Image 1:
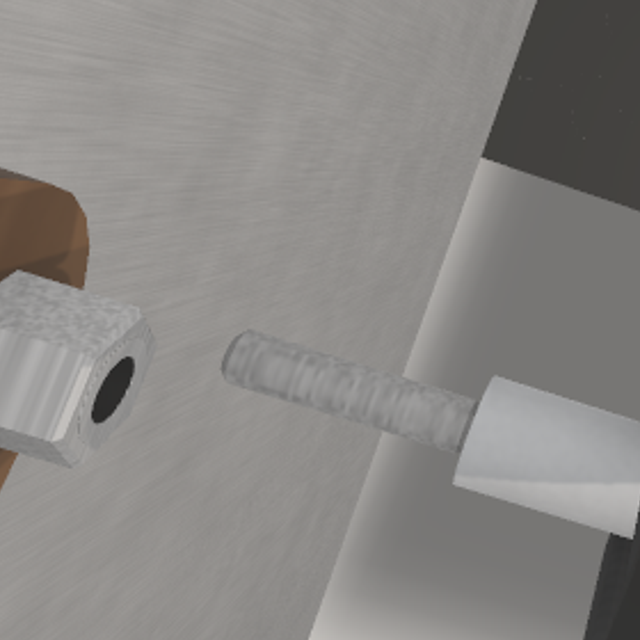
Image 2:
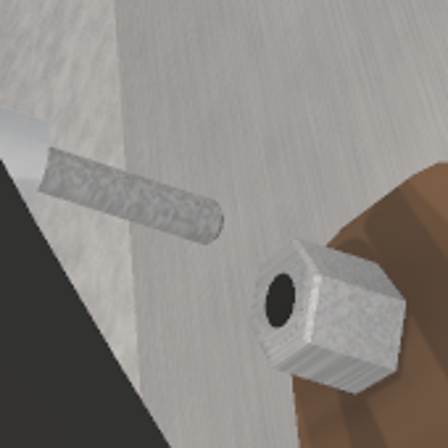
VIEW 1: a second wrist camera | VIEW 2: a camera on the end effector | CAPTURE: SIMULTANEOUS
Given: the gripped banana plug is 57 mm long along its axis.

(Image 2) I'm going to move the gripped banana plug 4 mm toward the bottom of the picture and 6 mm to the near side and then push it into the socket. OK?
Yes. It's already straight, so go ahead.
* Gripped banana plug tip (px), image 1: (231, 353)
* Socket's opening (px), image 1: (113, 389)
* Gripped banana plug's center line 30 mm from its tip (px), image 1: (630, 477)
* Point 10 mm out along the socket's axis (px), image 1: (267, 436)
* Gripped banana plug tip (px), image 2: (215, 224)
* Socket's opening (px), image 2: (280, 300)
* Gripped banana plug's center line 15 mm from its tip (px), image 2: (61, 174)
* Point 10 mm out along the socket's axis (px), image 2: (172, 266)
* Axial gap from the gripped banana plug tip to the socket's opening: 4 mm
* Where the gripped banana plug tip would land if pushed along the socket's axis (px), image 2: (253, 236)
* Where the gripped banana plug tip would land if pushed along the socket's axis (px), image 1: (178, 336)
